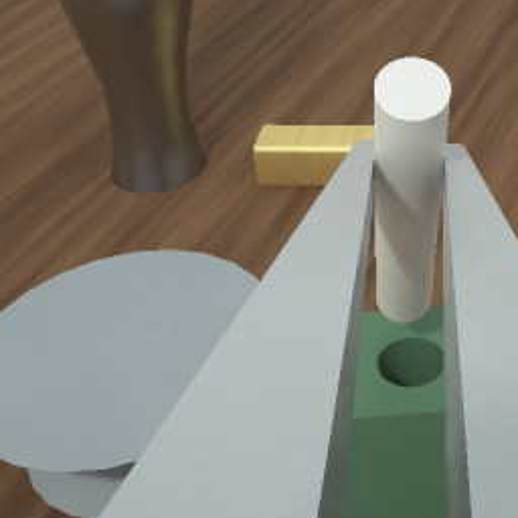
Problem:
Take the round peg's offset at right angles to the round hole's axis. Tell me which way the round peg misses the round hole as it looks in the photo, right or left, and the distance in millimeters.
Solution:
Left, 0.6 millimeters
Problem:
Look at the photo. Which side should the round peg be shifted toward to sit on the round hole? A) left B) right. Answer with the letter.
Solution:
B
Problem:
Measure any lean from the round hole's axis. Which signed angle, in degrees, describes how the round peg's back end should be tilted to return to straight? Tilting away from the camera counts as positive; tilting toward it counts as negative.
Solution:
+28°
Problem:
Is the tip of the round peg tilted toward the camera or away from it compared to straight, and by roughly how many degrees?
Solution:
Away from the camera, 28°
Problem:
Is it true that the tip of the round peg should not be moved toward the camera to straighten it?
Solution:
No
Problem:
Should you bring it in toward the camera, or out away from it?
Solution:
In toward the camera
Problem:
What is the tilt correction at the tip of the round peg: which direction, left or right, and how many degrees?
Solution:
Right, 3°
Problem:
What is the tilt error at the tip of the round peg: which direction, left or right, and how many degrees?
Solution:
Left, 3°
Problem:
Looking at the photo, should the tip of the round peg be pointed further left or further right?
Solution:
It should be pointed further right.
